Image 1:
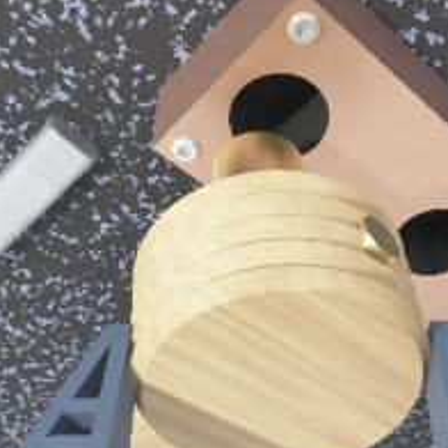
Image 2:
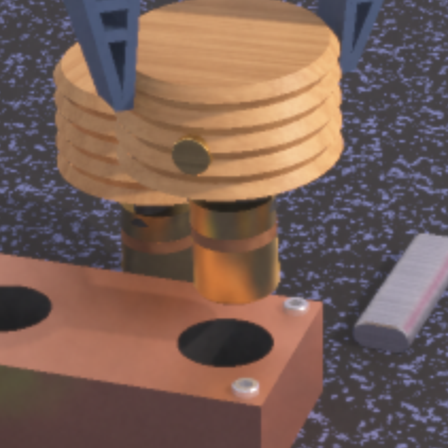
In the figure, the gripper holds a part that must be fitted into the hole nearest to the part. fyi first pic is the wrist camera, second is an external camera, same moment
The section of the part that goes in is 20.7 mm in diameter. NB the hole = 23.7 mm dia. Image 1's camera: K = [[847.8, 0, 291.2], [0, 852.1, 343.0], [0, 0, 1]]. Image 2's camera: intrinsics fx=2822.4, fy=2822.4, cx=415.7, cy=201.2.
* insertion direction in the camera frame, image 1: [-0.05, -0.74, 0.68]
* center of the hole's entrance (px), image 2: (225, 342)
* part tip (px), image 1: (257, 168)
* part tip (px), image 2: (236, 284)
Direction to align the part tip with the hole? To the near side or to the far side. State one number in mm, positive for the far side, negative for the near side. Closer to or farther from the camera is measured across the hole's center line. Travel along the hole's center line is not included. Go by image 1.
-4.6
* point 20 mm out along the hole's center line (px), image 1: (283, 170)
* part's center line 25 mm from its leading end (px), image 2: (232, 194)
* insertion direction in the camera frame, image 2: [-0.02, 0.89, 0.46]
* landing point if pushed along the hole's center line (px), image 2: (237, 328)
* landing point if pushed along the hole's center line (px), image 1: (256, 137)
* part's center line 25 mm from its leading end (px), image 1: (266, 240)
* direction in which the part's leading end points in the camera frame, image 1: [-0.10, -0.73, 0.67]
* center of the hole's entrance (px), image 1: (279, 119)
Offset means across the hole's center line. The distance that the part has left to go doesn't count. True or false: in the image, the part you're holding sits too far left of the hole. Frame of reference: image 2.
False
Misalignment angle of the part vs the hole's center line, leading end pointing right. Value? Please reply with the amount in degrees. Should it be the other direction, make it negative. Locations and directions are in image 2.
+2
